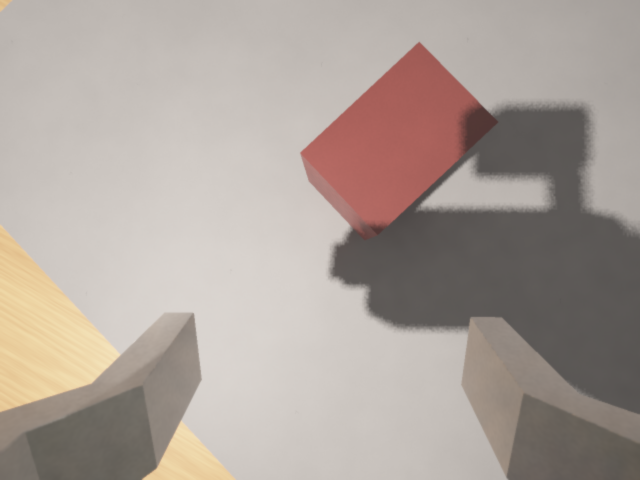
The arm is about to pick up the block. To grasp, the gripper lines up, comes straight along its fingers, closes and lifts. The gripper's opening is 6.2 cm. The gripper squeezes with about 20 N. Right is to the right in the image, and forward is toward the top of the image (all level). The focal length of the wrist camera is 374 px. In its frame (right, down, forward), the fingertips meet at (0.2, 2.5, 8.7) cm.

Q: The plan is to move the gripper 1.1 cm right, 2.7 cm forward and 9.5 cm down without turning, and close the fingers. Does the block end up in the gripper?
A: No

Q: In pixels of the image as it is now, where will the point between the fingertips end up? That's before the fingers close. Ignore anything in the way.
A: (353, 243)
